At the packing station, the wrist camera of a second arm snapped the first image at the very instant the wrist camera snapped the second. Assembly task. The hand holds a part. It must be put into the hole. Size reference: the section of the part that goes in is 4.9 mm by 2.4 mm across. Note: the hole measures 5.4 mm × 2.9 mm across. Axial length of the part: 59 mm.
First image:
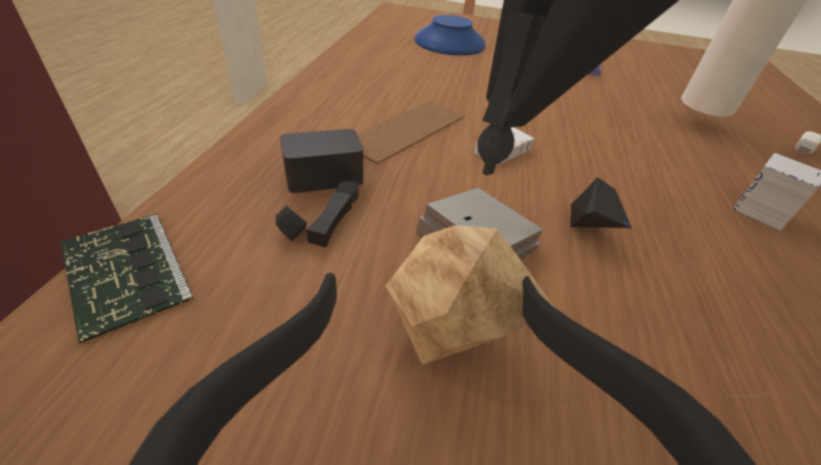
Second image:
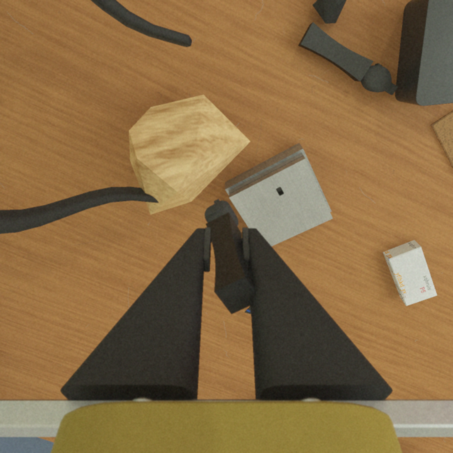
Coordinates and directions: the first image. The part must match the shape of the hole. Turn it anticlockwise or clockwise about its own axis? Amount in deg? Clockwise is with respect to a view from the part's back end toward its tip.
Unclear from this view: probably between 8 deg clockwise and 23 deg anticlockwise. I'd look again from closer, or from another side.

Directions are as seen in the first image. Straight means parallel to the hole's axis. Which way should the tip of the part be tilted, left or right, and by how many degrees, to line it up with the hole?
Left, 4 degrees

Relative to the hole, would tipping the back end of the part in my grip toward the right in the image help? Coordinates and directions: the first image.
Yes

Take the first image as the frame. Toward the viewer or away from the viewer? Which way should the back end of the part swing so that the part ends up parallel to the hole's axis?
toward

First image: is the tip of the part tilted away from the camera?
no

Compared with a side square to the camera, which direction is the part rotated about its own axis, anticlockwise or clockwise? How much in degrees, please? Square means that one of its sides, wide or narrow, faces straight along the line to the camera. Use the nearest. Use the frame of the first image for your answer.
Hard to tell from this view: probably between 45 deg clockwise and 6 deg clockwise. I'd look again from closer, or from another side.

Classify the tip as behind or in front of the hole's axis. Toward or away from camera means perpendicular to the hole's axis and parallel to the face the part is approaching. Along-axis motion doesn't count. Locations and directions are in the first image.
in front

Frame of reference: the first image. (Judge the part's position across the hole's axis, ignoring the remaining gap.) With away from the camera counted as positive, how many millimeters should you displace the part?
41.6 mm

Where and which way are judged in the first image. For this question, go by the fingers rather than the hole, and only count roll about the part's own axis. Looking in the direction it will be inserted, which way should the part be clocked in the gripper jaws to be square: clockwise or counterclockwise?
Clockwise
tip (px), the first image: [487, 173]
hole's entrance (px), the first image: [467, 218]
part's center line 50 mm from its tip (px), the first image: [522, 41]
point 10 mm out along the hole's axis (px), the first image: [473, 203]
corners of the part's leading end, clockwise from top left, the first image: [481, 173], [489, 171], [493, 174], [486, 175]
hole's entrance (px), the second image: [280, 191]
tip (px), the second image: [218, 203]
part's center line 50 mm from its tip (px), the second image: [234, 277]
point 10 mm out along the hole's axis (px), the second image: [282, 199]
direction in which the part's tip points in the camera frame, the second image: [-0.12, -0.52, 0.85]
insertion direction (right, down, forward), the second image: [-0.03, -0.56, 0.83]
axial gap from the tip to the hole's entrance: 46.6 mm
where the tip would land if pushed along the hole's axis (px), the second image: [217, 162]
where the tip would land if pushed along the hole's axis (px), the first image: [456, 261]

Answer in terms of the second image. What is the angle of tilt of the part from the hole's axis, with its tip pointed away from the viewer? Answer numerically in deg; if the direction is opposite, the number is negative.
1

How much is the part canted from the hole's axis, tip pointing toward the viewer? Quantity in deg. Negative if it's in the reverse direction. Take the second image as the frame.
-1
